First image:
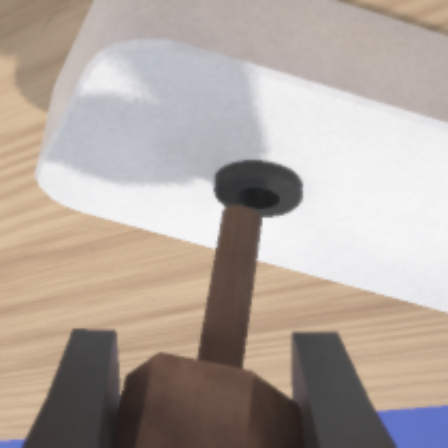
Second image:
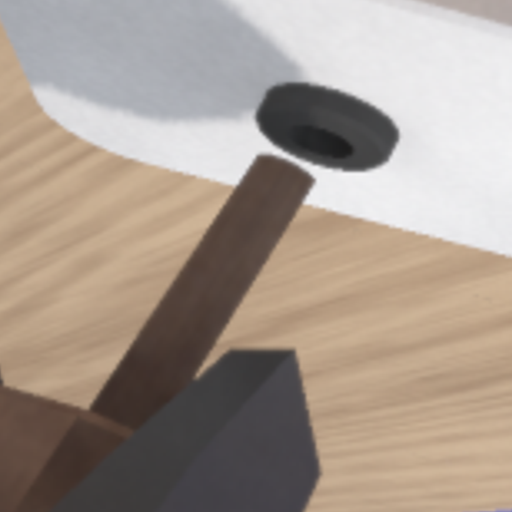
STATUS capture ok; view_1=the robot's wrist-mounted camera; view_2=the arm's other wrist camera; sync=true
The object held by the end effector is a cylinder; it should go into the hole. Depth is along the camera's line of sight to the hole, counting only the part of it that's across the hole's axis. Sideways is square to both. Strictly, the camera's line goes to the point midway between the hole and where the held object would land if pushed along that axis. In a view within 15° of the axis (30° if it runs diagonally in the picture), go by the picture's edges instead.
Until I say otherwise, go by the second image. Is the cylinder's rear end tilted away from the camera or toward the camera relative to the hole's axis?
Away

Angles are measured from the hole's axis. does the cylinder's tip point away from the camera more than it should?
no

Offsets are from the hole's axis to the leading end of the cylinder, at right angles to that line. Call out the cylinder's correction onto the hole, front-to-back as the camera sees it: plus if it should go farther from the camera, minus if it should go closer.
-1 mm

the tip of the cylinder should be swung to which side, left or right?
left
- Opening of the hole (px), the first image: (257, 198)
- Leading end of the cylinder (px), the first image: (242, 216)
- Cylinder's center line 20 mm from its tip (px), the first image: (211, 414)
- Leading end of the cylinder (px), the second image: (286, 169)
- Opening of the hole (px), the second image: (320, 142)
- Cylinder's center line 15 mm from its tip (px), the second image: (144, 389)
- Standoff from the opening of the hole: 2 mm
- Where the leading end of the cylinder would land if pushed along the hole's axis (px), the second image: (300, 141)
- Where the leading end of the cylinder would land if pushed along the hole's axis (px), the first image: (242, 197)

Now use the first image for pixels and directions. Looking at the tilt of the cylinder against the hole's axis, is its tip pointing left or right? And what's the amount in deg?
Right, 7°

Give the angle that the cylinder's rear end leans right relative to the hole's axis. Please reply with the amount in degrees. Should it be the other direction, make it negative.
-7
